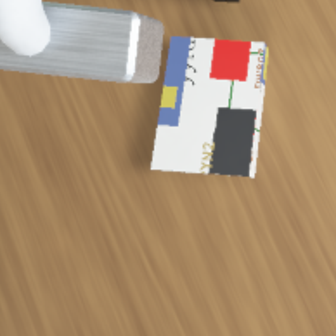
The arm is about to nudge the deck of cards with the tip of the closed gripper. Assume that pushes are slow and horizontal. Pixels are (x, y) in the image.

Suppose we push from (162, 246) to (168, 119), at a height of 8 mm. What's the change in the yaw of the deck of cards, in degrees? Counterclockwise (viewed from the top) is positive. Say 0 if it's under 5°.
-25
